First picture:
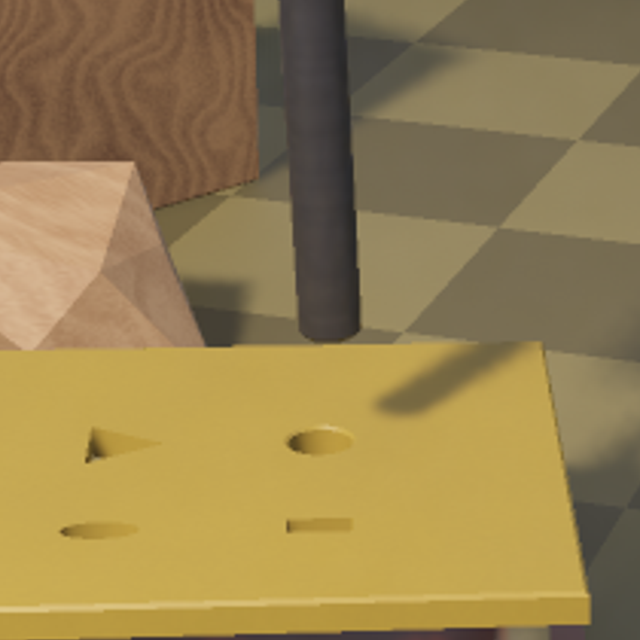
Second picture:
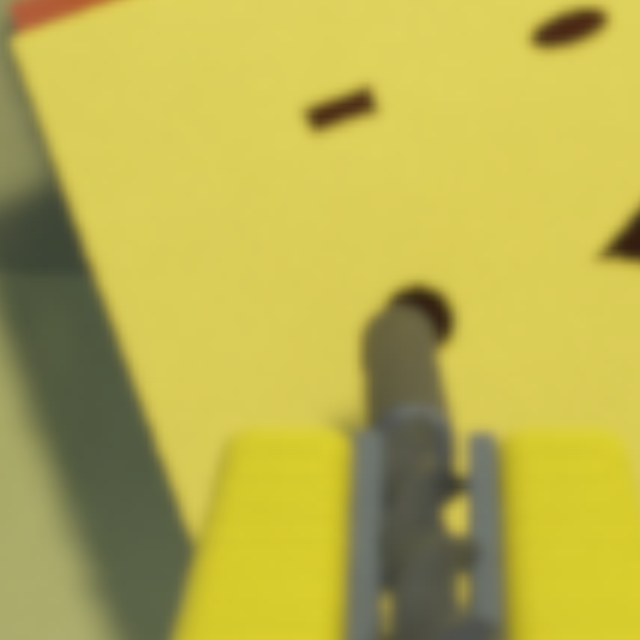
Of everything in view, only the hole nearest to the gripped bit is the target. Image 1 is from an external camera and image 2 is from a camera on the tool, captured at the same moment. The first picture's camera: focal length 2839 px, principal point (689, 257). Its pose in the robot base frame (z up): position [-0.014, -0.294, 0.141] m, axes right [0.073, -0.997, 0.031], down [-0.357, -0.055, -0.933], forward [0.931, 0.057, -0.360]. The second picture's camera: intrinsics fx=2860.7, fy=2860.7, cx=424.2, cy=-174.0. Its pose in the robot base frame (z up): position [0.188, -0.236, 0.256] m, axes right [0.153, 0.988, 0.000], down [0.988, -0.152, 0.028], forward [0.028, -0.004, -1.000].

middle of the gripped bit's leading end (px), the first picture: (330, 333)
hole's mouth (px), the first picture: (320, 440)
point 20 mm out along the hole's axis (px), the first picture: (316, 248)
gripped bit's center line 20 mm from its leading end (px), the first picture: (319, 134)
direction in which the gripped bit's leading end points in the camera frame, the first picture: [0.01, 0.94, 0.35]
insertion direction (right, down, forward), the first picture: [-0.03, 0.93, 0.36]
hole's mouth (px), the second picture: (417, 323)
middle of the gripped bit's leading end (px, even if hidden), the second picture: (396, 342)
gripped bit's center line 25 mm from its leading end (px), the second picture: (408, 417)
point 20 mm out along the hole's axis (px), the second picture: (416, 377)
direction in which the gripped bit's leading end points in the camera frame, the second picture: [-0.04, -0.03, 1.00]
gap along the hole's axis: 1.2 cm
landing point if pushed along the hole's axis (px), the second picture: (398, 312)
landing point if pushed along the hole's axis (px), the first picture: (332, 446)
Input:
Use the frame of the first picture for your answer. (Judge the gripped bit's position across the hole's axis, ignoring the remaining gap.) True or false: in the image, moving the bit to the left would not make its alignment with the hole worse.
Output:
True
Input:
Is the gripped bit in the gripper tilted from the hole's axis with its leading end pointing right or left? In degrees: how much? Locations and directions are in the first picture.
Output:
2.2 degrees right
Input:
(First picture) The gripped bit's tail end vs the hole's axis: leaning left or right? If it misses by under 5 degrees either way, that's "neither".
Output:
neither
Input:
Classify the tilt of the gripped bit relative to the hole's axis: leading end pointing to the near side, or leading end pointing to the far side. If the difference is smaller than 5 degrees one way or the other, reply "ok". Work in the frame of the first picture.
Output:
ok
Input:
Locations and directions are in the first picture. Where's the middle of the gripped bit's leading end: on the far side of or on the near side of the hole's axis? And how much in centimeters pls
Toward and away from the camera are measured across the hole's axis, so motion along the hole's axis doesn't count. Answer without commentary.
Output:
0.1 cm to the near side
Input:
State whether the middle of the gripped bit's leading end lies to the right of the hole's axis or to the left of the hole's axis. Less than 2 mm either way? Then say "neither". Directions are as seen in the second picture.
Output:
neither
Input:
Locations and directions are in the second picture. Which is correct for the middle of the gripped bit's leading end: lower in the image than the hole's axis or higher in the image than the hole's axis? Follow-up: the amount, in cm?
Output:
0.1 cm higher
